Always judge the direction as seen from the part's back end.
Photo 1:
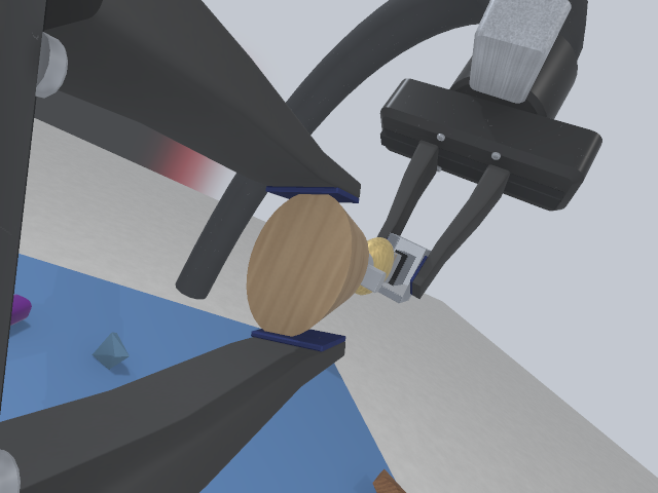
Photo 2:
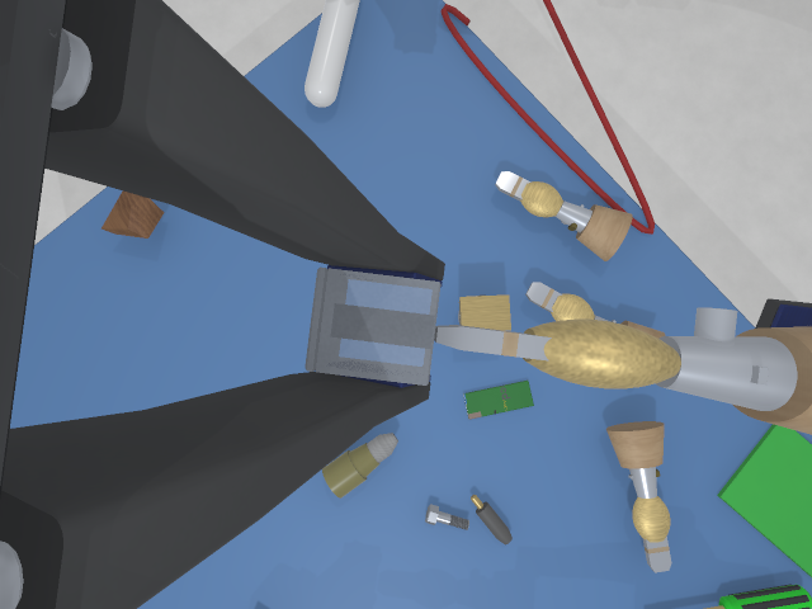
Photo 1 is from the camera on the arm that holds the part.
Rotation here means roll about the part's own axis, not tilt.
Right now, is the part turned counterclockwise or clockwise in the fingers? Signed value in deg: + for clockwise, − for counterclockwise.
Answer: 21
